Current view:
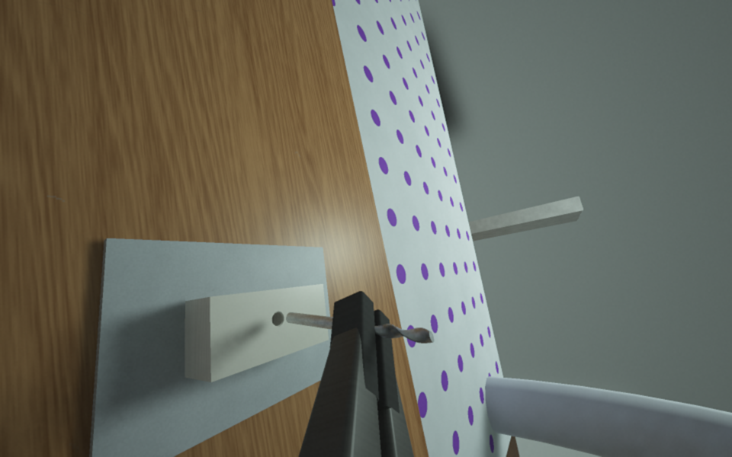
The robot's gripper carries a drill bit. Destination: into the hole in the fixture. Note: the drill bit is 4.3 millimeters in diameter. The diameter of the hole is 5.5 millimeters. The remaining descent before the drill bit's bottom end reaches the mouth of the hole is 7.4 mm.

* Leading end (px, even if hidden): x=289, y=317
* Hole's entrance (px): x=277, y=319
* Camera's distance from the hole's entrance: 12.7 cm
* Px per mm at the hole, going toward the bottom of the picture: 2.5
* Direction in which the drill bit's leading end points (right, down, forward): [-0.81, 0.11, 0.58]
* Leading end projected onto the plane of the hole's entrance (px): x=278, y=318
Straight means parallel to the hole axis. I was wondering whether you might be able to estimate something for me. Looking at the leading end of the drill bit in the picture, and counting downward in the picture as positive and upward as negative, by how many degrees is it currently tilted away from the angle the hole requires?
-7°
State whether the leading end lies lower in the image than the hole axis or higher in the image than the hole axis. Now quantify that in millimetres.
Higher, 0.4 mm
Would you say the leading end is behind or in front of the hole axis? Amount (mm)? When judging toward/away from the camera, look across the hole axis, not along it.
Behind, 0.2 mm
